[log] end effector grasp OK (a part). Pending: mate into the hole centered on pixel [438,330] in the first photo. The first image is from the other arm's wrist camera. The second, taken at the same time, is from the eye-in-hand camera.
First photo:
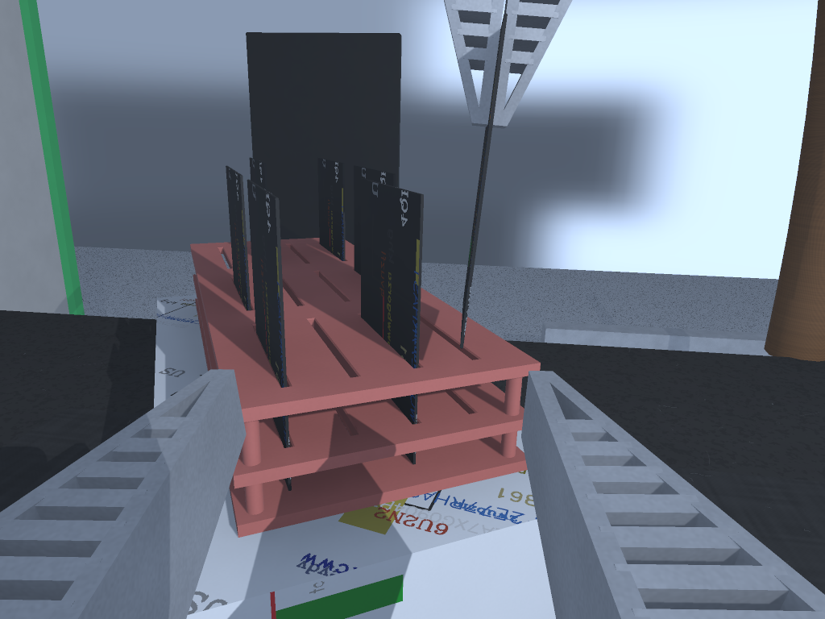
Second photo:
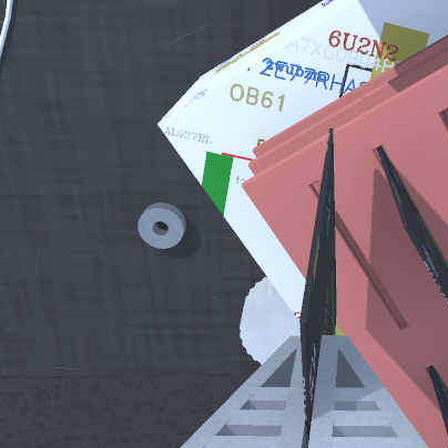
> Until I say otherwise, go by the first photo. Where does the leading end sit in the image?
(463, 321)

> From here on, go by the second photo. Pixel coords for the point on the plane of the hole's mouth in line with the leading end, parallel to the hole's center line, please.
(332, 213)

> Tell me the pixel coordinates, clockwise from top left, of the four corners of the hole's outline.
(310, 186), (318, 181), (408, 327), (401, 330)

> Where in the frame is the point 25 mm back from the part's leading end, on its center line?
(329, 271)

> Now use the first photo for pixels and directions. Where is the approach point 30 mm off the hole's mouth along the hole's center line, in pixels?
(442, 248)

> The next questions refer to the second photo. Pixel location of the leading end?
(333, 226)

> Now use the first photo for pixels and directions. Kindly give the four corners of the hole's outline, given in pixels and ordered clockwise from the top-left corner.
(406, 308), (411, 308), (479, 358), (472, 359)

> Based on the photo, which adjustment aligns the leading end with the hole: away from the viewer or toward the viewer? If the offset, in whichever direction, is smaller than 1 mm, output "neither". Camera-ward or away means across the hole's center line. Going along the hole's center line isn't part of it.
away

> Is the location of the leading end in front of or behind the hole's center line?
in front

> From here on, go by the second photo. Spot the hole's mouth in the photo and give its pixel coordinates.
(362, 260)

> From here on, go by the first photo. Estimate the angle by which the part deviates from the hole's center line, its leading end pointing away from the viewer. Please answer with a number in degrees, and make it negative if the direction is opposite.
-2

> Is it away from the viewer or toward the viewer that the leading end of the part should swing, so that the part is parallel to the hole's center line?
away

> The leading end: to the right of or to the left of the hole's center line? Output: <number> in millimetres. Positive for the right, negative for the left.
8

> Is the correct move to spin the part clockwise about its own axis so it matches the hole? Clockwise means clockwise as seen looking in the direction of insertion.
no

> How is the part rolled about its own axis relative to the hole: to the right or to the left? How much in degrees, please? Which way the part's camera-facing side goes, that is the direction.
left, 29 degrees

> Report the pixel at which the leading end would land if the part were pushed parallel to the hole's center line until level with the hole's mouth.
(461, 347)

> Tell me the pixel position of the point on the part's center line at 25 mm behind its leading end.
(473, 245)
